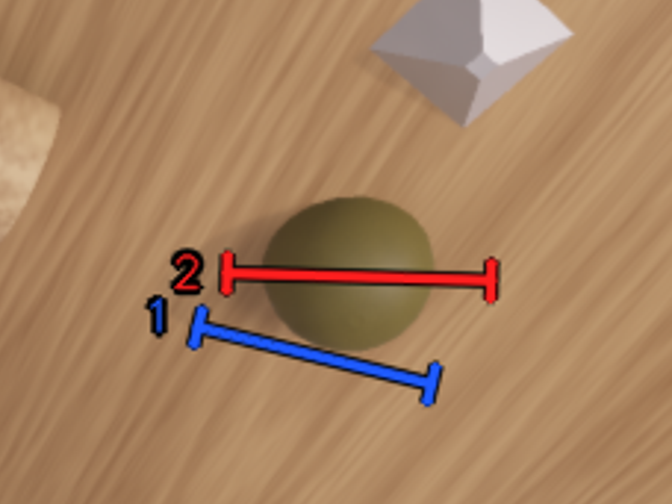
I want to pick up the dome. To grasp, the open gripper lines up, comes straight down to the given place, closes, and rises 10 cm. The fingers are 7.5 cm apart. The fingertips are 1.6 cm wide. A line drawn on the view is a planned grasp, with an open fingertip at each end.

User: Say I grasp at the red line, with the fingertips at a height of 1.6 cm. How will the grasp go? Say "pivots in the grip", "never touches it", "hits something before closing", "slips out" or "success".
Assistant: slips out
